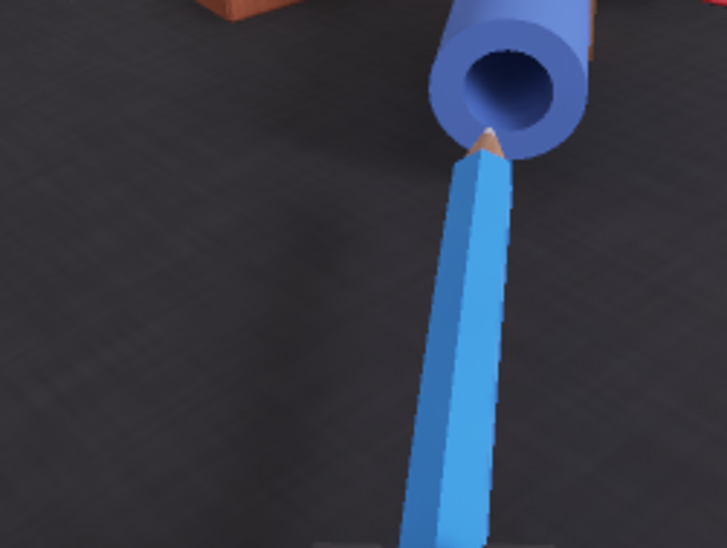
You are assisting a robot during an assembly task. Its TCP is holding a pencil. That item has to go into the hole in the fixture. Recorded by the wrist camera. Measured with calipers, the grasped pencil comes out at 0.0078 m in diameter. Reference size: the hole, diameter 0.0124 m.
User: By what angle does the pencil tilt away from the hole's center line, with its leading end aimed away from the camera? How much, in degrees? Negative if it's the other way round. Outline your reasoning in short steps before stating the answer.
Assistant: If it were straight, the pencil would be seen about 28° from end-on
It's seen about 30° from end-on
Its back end leans 30 - 28 = 2° farther from the camera, so its leading end points closer to the camera
Answer: -2
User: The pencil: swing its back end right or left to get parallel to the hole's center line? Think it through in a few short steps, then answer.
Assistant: Leading end at [489, 129]
50 mm back along its center line: [458, 395]
If it were straight, that would be at [445, 378]
The difference has a component of 15.4 px right
At about 10.66 px/mm, that's 15.4 / 10.66 = 1.4 mm
Its back end leans asin(1.4 / 50) = 2° that way, so its leading end points left
Answer: left
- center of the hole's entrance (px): [507, 91]
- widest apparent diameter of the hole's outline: 91 px
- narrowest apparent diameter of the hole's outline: 81 px
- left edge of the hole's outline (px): [462, 84]
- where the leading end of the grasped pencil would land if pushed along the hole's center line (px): [495, 98]
